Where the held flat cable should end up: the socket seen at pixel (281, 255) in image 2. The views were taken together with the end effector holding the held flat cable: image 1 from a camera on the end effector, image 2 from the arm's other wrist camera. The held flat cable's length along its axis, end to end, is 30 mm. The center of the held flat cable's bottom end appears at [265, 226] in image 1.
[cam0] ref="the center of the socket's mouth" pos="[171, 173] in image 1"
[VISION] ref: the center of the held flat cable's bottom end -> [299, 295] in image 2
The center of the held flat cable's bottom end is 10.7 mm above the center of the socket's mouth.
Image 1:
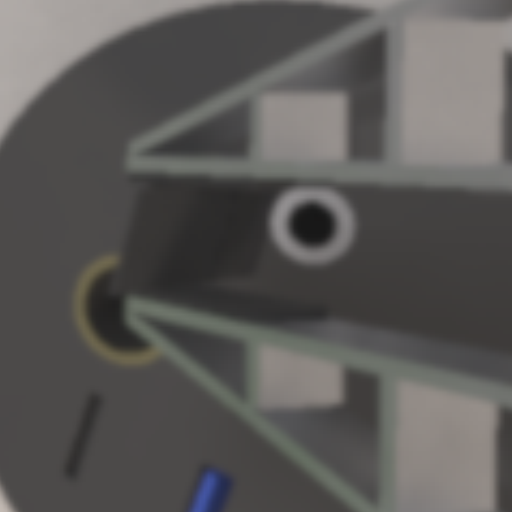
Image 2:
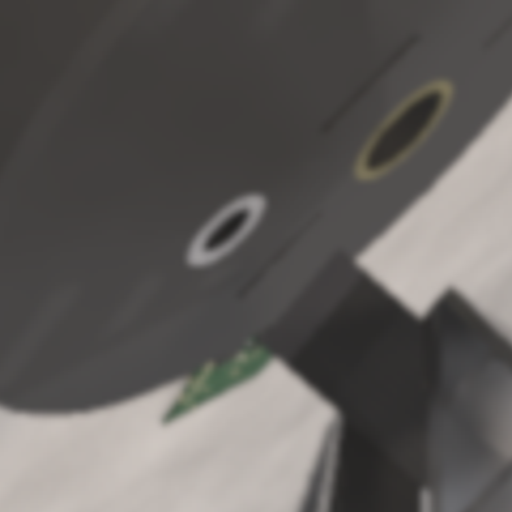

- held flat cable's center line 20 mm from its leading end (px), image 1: [175, 236]
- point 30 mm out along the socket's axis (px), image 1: [73, 178]
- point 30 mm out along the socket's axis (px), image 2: [441, 422]
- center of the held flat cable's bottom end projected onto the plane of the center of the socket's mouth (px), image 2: [237, 229]
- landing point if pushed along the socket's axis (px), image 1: [294, 222]
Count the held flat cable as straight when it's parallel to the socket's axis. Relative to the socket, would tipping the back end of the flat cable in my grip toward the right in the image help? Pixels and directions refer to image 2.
No
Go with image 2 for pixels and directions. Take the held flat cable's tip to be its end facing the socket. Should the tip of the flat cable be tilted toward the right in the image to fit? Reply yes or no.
yes
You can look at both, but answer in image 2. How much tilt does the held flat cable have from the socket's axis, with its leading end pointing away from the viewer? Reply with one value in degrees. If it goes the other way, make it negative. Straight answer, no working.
-9
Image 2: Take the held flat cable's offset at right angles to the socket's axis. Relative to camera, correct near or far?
Far
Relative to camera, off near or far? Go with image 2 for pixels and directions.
Near
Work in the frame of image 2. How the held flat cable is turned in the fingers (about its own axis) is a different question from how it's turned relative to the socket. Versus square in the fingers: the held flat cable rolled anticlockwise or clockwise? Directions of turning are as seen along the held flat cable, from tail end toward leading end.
clockwise
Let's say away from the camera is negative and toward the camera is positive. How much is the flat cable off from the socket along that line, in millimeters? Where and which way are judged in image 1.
+16.8 mm
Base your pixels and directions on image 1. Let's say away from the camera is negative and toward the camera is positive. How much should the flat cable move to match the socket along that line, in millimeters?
-16.8 mm
